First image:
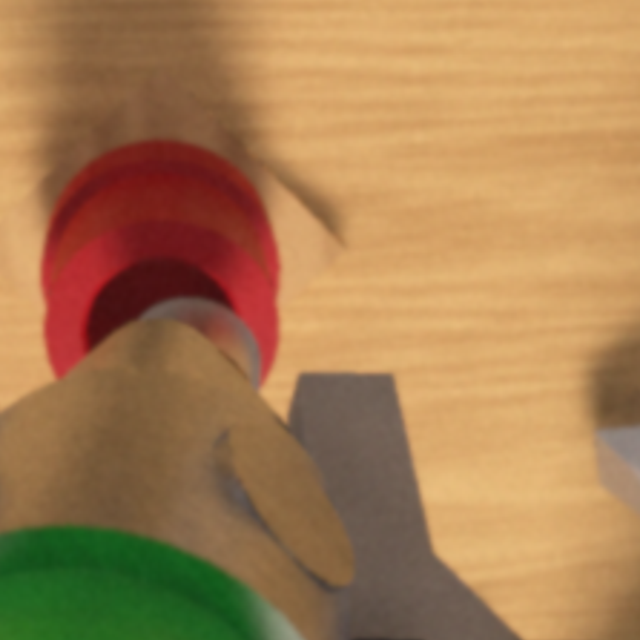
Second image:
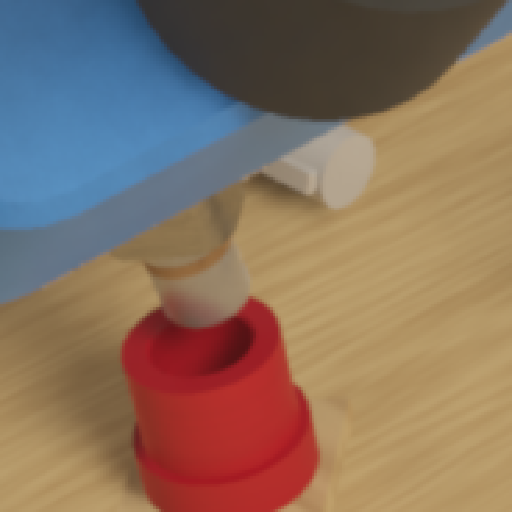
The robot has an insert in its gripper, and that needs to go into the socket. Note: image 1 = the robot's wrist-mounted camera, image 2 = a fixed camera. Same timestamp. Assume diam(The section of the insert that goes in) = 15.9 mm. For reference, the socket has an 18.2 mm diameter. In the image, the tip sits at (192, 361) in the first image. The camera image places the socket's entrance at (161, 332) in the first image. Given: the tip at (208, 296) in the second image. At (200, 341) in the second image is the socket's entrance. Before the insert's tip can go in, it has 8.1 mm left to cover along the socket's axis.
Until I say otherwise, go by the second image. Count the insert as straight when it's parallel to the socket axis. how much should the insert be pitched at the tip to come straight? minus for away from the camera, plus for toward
+3°
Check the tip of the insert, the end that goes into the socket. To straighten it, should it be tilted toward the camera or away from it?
Toward the camera
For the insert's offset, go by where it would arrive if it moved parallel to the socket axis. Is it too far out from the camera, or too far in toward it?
Too far out from the camera, 1.4 mm.
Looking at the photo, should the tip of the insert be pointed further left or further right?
It should be pointed further left.
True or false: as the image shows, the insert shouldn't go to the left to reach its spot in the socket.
False
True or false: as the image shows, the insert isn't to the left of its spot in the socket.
True
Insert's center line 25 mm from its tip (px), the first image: (164, 467)
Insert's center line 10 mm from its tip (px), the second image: (190, 255)
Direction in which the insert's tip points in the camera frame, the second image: [0.26, 0.71, 0.66]
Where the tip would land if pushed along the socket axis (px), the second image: (217, 332)
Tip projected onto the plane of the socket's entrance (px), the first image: (190, 333)
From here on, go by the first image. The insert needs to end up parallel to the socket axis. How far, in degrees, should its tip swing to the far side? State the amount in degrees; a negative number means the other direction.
-1
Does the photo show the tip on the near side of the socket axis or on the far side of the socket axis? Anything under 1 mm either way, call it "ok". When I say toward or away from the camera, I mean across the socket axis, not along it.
ok
